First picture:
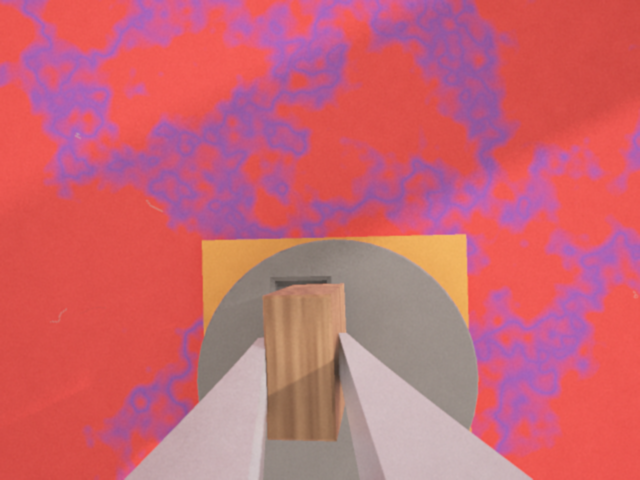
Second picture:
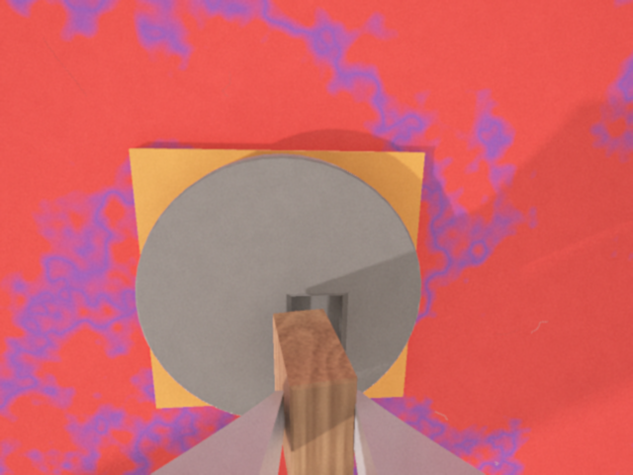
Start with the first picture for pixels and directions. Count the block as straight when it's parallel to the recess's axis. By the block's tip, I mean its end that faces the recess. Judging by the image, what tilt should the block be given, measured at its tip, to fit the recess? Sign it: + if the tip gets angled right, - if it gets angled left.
-7°
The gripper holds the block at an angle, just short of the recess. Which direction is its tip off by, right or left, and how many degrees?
Right, 7 degrees
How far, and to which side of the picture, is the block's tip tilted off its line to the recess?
7° to the right
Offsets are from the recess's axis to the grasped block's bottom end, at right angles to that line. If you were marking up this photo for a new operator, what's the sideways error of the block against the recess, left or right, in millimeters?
Right, 9 mm
